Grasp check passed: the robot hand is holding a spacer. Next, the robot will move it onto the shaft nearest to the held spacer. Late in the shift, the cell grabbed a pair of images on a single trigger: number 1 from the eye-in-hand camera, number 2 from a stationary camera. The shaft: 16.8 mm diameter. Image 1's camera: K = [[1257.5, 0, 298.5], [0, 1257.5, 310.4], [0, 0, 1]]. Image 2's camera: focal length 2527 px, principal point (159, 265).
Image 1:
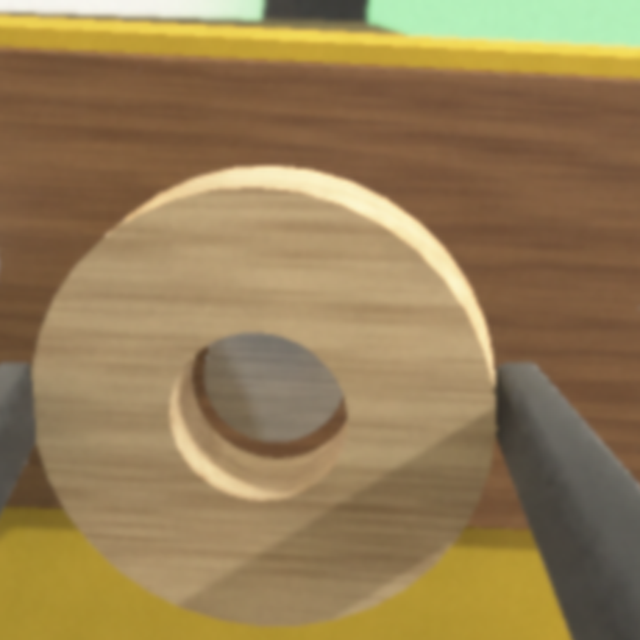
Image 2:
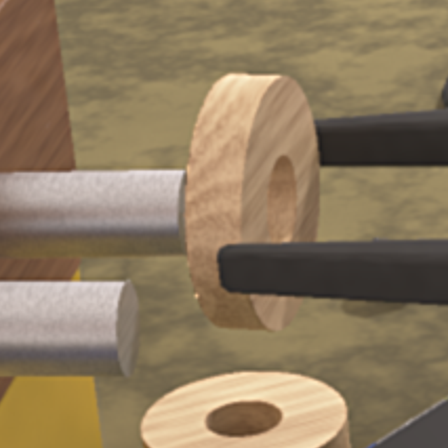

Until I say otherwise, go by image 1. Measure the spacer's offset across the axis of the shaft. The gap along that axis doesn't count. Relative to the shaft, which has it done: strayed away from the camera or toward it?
toward
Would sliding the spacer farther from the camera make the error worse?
No
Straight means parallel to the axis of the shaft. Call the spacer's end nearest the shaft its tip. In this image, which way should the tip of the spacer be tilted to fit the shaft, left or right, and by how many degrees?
Left, 7 degrees
